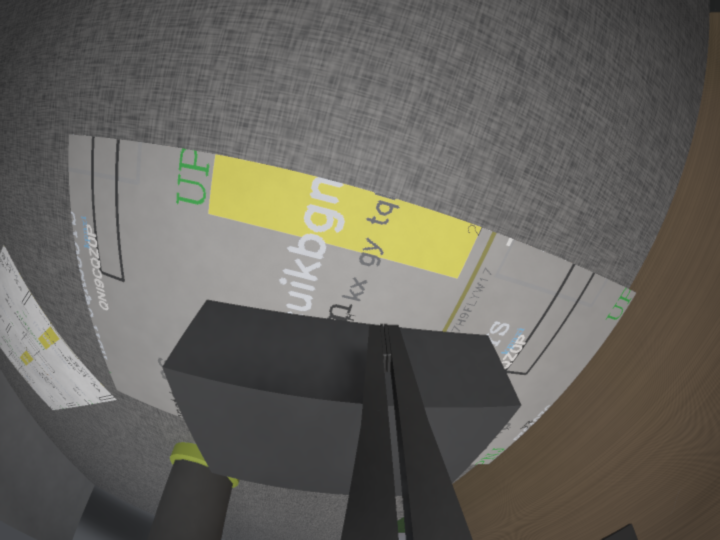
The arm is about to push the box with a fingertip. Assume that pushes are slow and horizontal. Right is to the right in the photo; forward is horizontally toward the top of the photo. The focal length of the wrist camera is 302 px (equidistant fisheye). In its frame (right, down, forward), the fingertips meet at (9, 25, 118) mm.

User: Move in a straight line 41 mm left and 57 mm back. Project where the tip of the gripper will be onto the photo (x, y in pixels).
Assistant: (299, 412)

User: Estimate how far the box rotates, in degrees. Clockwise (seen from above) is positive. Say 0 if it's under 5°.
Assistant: -15
